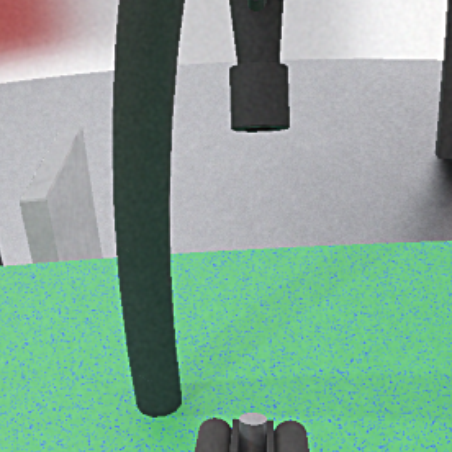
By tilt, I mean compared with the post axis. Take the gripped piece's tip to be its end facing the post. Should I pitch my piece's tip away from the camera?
Yes.
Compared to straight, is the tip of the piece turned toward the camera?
Yes
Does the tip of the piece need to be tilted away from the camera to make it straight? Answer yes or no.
yes
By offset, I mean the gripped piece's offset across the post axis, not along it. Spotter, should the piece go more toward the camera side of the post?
No
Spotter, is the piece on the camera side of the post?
Yes
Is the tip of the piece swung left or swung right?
It's swung right.
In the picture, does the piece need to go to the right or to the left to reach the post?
It needs to go to the right.
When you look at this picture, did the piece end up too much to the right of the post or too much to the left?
left
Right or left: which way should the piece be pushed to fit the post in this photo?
It should be pushed to the right.
